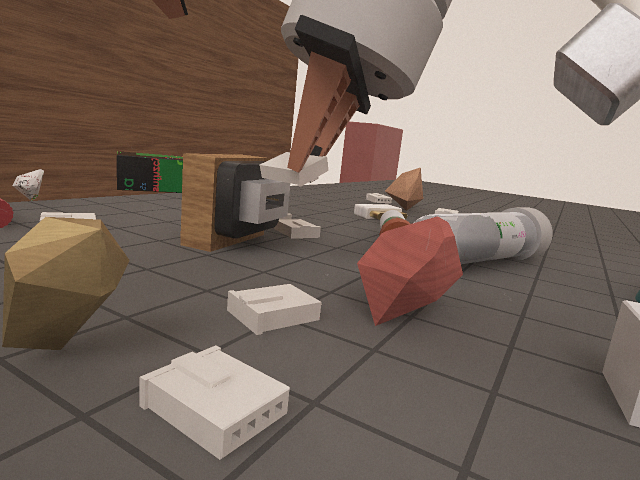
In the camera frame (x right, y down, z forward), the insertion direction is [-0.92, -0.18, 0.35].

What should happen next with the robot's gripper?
Swing the gripped item's rear end 15° away from the camera, pivoting on its leading end. Twist it 20° clockwise, as seen from its rear end. Shift the gripped item 19 mm down in the image and 12 mm away from the camera. Then push it straight in.
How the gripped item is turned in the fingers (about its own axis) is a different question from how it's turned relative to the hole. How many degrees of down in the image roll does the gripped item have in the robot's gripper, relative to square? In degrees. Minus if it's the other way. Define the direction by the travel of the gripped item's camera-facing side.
+29
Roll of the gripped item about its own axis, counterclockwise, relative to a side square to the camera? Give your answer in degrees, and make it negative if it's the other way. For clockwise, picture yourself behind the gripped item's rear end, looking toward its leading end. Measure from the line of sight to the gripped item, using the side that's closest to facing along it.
+25
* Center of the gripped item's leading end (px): [274, 164]
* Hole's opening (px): [275, 201]
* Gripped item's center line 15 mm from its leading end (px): [297, 168]
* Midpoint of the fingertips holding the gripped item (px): [300, 173]
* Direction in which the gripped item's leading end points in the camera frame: [-0.79, -0.22, 0.57]
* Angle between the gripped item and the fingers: 79°
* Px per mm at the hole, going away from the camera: 0.9
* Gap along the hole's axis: 3 mm
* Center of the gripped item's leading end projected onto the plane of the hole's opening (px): [269, 163]
